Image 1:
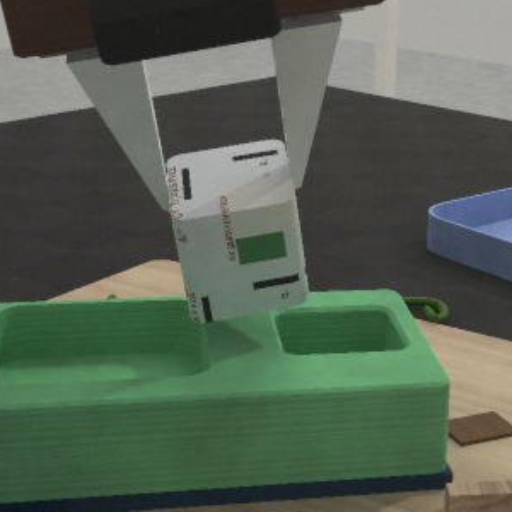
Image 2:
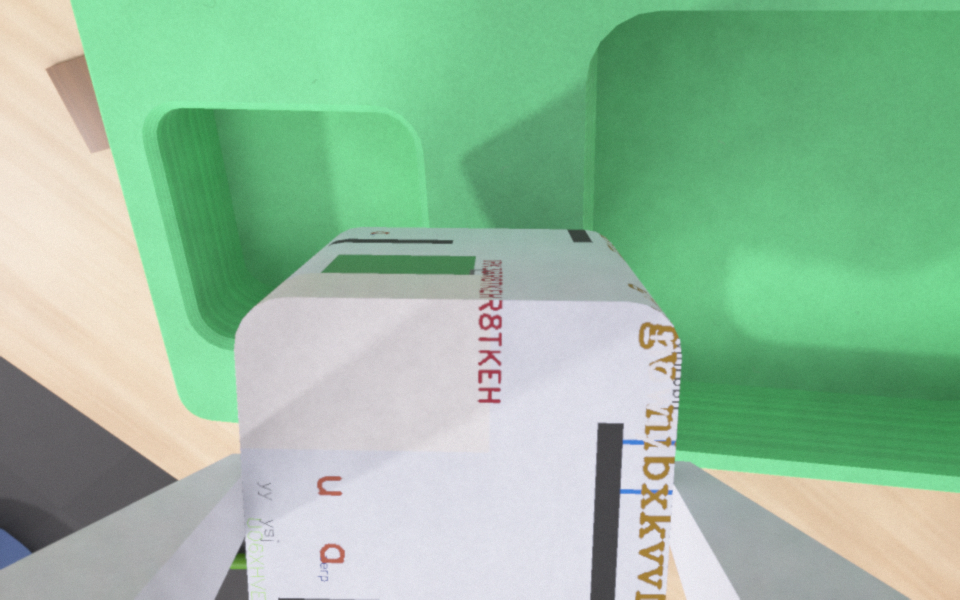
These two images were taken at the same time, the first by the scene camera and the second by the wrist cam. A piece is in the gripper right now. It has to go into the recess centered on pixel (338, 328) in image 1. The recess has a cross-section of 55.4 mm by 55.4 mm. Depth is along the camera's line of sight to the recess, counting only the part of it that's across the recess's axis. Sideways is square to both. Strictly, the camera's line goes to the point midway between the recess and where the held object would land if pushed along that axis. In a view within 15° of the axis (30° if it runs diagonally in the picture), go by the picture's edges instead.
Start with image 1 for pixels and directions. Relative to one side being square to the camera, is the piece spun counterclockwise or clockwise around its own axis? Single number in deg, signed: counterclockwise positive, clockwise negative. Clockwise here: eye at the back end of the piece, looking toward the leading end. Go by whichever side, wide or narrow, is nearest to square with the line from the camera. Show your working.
Across its leading end, its midline runs from (188, 289) to (303, 268)
Square to the camera, that would run from (188, 289) to (303, 267)
So it's rolled about 0°
Answer: 0

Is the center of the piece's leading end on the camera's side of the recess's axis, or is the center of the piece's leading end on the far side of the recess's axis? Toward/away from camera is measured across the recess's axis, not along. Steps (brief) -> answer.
Image 1: leading end at (246, 278), recess at (338, 328)
Image 2: leading end at (471, 369), recess at (294, 240)
Let g be the gap along the axis, d the offset away from image 1's camera, and s the offset to the right in image 1
s ≈ -43.4 mm
In image 1 it looks 22.1 mm out along the axis: 0.93 g + 0.36 d + 0.01 s = 22.1
In image 2 it looks 40.5 mm across the axis (right is positive): 0.58 d - 0.82 s = 40.5
Solving: g = 21.0 mm, d = 8.5 mm
Answer: far side

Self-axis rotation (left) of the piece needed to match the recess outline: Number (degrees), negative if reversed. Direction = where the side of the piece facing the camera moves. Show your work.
Across its leading end, its midline runs from (188, 289) to (303, 268)
Matched to the recess, that would run from (188, 289) to (303, 267)
So it's rolled about 1° left
Answer: -1

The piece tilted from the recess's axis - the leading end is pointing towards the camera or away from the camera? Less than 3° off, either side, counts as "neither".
away

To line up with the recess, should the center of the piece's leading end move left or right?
right
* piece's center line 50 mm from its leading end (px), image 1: (231, 189)
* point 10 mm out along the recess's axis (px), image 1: (339, 308)
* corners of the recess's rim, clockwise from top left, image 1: (272, 310), (385, 305), (409, 348), (286, 353)
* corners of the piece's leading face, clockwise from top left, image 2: (325, 226), (620, 230), (607, 502), (334, 497)
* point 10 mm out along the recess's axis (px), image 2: (275, 262)
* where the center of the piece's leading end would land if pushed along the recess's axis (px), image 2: (491, 312)
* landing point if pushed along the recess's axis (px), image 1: (245, 321)
